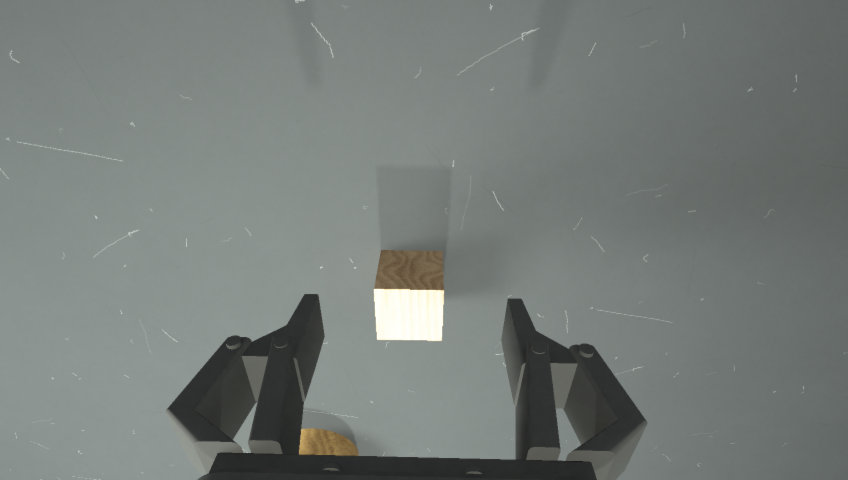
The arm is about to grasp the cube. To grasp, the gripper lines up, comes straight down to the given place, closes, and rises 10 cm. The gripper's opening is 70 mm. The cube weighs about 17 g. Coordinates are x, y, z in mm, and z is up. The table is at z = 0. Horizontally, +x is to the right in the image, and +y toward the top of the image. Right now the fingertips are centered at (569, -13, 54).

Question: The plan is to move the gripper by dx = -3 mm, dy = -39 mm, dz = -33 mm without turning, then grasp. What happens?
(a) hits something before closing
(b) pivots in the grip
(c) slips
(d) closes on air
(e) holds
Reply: e

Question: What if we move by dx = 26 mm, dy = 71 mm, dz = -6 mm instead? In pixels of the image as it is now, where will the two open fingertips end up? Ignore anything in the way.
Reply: (381, 130) and (611, 135)

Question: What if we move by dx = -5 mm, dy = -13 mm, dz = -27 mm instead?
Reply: (326, 297) and (481, 300)

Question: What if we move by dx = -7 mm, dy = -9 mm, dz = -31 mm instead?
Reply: (322, 284) and (476, 288)

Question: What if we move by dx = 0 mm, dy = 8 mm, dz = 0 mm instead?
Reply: (318, 300) and (506, 304)
